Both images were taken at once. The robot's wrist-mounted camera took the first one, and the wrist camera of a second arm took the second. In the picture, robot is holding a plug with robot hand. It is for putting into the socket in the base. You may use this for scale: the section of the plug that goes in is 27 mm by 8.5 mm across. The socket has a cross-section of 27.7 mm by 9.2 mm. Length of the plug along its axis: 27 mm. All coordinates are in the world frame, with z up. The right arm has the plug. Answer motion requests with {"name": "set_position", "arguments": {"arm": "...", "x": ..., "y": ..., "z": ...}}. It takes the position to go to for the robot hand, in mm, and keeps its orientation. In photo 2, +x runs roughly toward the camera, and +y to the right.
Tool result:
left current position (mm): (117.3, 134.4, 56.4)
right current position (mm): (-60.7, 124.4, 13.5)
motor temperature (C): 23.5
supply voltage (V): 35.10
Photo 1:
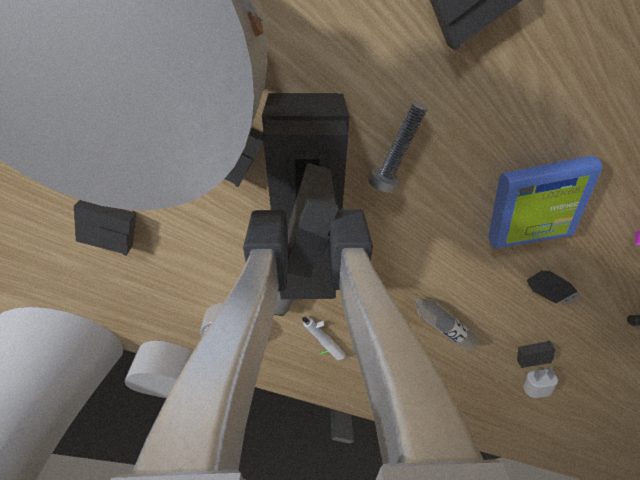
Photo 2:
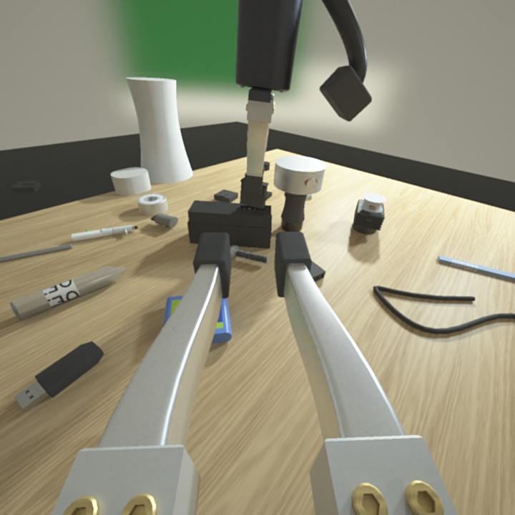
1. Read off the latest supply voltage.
35.10 V
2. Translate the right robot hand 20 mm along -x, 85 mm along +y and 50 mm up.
{"name": "set_position", "arguments": {"arm": "right", "x": -80.7, "y": 209.4, "z": 63.5}}
